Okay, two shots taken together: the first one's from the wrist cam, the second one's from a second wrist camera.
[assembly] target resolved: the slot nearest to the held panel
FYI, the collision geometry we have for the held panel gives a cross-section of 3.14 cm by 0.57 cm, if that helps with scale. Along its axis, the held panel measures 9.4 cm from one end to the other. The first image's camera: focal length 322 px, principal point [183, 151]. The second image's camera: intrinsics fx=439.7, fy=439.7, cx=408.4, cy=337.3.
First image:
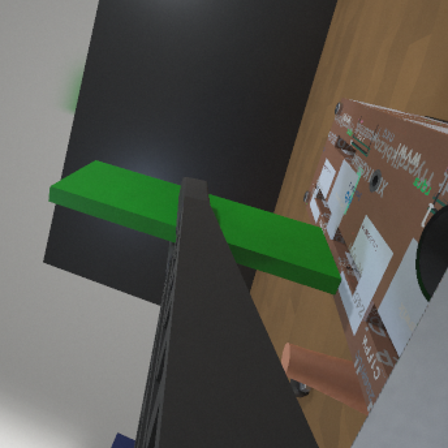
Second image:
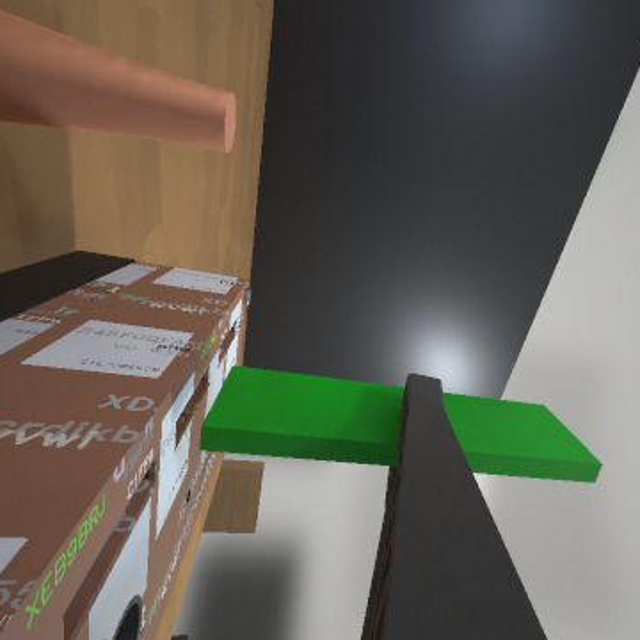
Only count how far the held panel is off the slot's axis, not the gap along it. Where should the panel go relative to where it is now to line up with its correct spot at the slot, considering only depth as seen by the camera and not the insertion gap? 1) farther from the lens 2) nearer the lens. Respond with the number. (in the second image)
1

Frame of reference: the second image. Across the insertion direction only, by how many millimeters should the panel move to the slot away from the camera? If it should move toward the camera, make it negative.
+2.7 mm

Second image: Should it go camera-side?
No.
